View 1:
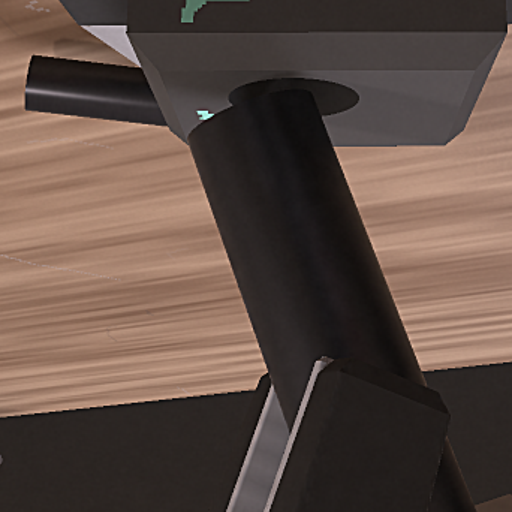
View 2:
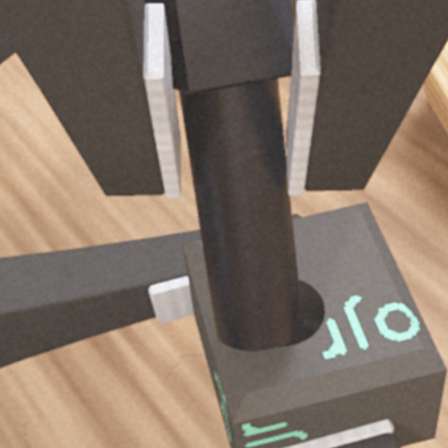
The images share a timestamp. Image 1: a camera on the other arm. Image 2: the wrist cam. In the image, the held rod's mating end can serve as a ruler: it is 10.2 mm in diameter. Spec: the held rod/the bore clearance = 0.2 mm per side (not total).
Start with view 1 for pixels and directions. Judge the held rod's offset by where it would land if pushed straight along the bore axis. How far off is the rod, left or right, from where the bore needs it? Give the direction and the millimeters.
3 mm left

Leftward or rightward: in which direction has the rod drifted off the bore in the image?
Leftward

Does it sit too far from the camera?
No.

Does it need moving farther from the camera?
Yes.

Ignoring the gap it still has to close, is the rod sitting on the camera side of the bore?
Yes

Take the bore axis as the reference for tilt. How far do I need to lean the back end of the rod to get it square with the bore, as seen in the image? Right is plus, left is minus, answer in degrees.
-21°

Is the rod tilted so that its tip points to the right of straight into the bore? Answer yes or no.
no
